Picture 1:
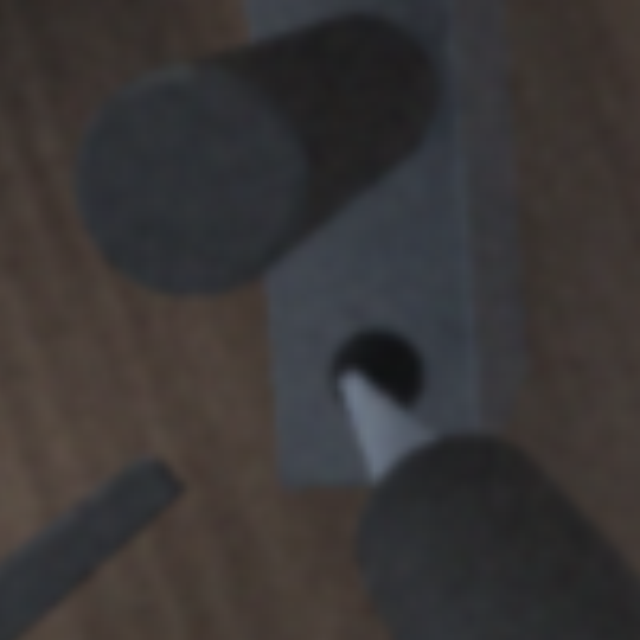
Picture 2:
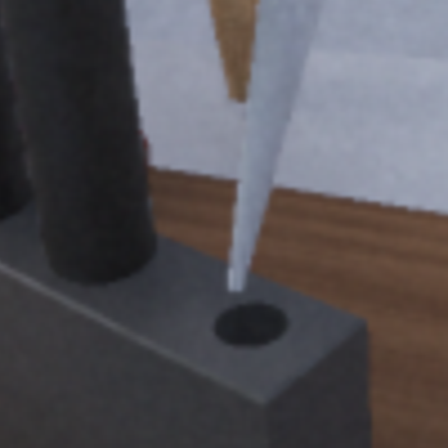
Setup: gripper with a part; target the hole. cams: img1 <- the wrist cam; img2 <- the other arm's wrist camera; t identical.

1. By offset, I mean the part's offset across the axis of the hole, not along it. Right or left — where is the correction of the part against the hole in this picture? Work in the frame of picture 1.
Right
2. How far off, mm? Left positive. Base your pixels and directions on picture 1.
1.7 mm
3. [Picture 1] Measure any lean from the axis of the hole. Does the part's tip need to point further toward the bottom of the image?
Yes
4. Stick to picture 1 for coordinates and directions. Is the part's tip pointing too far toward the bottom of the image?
No
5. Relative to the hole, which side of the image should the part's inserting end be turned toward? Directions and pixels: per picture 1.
Right
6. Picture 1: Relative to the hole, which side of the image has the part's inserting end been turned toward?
Left
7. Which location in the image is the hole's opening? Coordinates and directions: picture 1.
(377, 375)
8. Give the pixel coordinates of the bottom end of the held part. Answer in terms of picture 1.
(351, 383)
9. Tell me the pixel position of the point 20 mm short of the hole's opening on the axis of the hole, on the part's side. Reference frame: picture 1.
(345, 419)
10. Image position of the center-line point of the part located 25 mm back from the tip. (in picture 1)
(396, 445)
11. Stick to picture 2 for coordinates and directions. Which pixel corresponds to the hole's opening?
(251, 324)
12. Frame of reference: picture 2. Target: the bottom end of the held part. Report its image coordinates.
(235, 288)
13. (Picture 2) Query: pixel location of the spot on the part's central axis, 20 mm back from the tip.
(262, 148)
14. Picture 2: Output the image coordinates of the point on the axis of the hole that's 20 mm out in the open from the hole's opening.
(238, 200)
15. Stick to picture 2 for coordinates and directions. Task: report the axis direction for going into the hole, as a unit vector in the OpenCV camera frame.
[0.03, 0.86, 0.51]
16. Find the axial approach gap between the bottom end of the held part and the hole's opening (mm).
6.7
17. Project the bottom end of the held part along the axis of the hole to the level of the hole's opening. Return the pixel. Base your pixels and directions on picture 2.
(239, 328)
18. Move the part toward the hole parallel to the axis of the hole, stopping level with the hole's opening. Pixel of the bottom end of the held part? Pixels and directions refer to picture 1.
(362, 369)
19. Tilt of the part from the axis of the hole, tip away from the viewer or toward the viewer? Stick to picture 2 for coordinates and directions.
Toward
